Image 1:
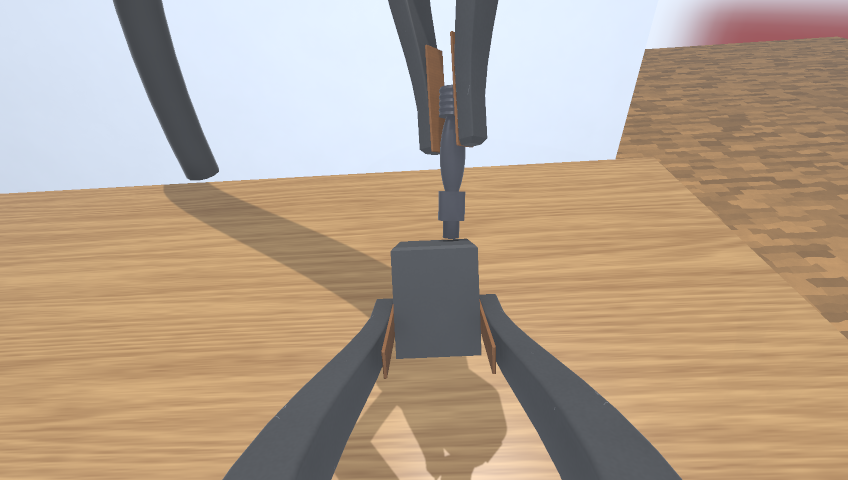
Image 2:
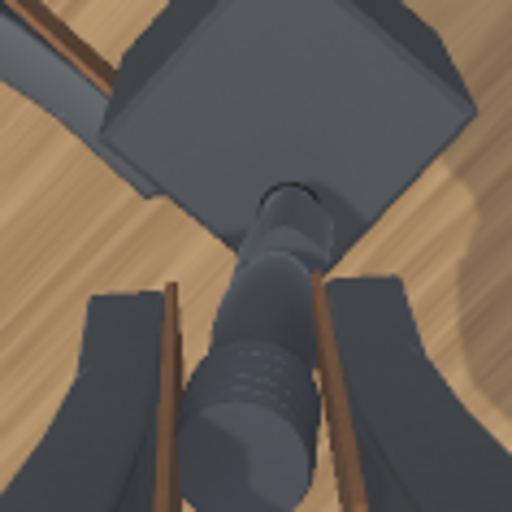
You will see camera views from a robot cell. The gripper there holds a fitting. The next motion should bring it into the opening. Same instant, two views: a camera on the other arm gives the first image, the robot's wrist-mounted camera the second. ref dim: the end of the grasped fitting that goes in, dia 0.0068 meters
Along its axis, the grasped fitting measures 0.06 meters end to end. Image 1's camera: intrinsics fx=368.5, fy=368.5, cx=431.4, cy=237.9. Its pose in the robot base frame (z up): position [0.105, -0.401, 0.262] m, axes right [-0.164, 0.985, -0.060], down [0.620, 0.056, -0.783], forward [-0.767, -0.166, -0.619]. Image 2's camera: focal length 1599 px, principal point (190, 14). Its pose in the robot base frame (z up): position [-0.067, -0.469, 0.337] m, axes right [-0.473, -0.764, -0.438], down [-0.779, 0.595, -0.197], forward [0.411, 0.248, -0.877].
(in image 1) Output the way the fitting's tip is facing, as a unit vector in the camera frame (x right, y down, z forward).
[-0.01, 0.99, 0.15]

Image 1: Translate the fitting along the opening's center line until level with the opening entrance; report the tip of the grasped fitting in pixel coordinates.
(451, 240)

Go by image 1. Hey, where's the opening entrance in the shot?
(451, 240)

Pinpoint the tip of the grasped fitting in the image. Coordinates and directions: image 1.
(450, 237)

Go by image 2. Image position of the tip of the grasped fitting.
(291, 215)

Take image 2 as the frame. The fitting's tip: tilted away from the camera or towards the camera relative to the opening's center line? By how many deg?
1° away

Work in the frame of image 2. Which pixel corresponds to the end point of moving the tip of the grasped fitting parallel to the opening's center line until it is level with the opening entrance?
(290, 211)

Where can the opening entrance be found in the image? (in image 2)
(290, 211)

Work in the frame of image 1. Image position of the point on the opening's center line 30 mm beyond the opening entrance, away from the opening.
(448, 168)

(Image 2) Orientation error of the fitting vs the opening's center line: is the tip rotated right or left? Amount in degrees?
6° right

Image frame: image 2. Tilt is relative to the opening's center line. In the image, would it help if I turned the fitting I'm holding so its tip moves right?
No

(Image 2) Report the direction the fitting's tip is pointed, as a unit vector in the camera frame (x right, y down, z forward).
[0.13, -0.21, 0.97]

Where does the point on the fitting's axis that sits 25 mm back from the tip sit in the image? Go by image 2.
(274, 298)

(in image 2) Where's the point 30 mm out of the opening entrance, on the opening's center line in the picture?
(299, 316)

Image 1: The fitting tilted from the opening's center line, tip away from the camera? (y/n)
yes
